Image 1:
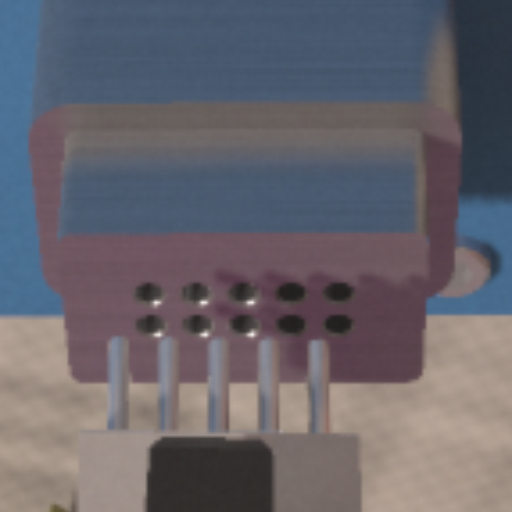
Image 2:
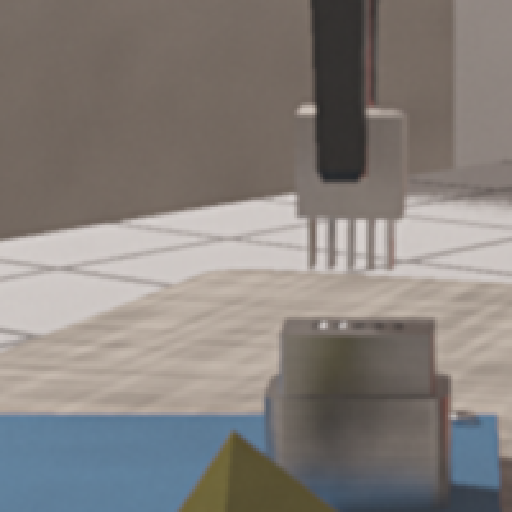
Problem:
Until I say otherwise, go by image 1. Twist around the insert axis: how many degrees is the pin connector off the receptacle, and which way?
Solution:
3°, clockwise

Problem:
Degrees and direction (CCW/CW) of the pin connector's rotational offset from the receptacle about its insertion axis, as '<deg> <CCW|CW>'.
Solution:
3 CW

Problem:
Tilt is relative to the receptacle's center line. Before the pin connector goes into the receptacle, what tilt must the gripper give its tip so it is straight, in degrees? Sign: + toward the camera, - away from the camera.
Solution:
-2°

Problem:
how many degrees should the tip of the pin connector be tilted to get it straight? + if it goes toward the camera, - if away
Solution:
-2°

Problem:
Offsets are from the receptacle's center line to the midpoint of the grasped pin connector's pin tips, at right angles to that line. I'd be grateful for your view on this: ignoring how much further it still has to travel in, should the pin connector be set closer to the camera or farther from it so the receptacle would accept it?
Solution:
farther

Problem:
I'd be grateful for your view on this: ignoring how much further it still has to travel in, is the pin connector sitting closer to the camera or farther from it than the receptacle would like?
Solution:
closer

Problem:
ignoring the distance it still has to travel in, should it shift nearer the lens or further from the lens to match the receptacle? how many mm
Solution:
further from the lens, 3.7 mm

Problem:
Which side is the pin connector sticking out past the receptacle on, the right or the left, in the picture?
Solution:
left
